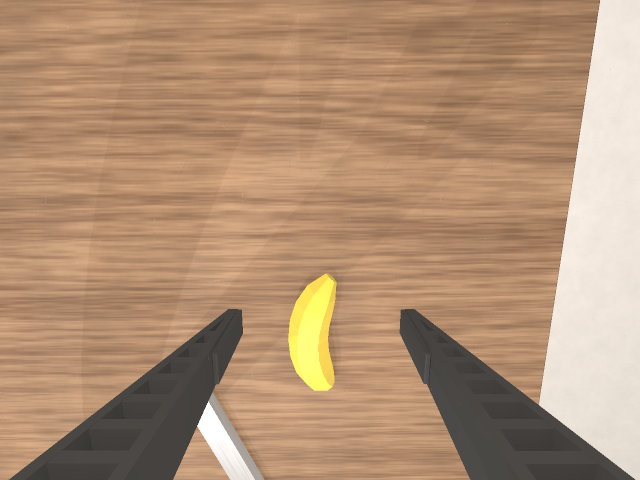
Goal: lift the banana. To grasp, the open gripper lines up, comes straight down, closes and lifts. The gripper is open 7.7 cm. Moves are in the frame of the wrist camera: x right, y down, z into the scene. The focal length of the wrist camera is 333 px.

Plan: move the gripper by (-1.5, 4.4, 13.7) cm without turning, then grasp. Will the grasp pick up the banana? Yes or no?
Yes

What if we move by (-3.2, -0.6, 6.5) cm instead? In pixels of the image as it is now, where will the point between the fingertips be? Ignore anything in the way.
(273, 288)

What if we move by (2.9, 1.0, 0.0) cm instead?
(379, 342)
